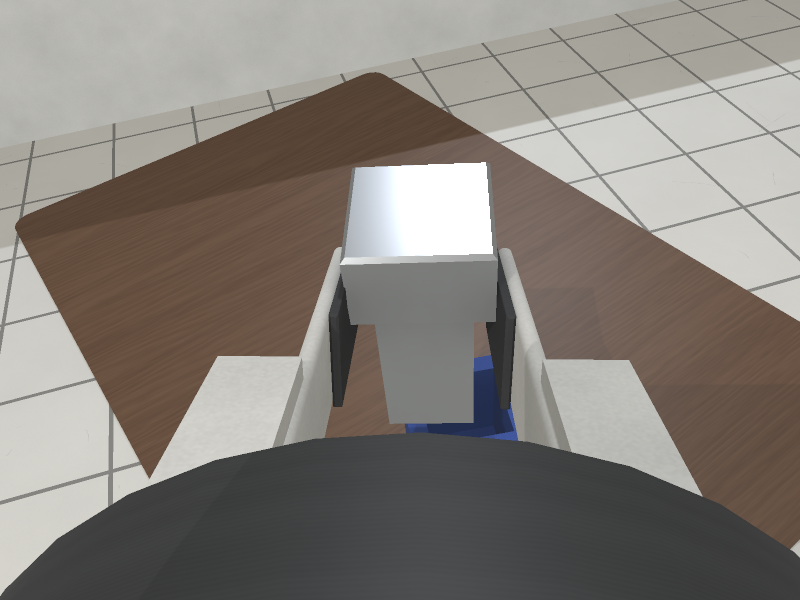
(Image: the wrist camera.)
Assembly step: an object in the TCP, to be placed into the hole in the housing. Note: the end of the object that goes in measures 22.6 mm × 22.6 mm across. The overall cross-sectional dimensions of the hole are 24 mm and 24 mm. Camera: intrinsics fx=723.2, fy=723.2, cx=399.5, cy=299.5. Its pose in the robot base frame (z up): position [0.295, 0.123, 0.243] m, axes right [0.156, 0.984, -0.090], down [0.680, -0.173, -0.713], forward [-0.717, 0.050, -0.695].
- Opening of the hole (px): (463, 405)
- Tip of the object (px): (431, 389)
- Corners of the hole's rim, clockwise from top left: (417, 381), (493, 368), (514, 431), (431, 446)
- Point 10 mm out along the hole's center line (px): (462, 384)
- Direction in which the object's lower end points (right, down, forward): [0.07, 0.68, 0.73]
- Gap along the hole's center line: 12.8 mm
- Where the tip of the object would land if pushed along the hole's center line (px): (434, 416)
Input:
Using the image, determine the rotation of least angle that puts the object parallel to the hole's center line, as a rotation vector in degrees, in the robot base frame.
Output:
[1, -3, 0]
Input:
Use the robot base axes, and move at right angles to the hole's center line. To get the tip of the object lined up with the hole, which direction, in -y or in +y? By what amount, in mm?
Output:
+y, 9.3 mm
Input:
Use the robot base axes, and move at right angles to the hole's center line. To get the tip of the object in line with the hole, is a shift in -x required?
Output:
Yes
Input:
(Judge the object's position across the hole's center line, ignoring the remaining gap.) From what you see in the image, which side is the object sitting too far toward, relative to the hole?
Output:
The left
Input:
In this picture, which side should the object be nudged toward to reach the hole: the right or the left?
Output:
It should be nudged toward the right.
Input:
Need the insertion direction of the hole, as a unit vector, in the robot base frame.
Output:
[0.00, 0.00, -1.00]
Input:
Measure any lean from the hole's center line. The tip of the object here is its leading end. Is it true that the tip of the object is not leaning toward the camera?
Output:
Yes
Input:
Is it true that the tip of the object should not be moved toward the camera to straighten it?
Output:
No
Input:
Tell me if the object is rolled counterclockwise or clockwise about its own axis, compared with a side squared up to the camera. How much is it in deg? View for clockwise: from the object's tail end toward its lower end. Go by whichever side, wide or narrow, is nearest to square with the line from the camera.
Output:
Clockwise, 3°
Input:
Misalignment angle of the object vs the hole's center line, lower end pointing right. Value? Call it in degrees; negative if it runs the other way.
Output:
-1
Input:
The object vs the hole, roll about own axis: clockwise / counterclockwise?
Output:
Clockwise
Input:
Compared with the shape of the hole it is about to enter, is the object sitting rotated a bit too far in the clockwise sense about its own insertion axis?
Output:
Yes
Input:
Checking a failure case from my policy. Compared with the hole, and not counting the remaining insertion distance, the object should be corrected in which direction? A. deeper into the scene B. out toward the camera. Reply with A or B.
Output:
A
